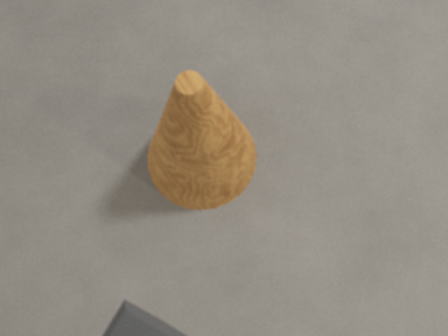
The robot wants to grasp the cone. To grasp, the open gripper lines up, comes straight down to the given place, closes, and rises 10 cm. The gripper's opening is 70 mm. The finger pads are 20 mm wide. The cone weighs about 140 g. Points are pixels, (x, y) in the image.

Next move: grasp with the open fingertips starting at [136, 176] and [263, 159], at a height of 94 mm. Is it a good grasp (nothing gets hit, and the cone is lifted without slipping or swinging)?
No.
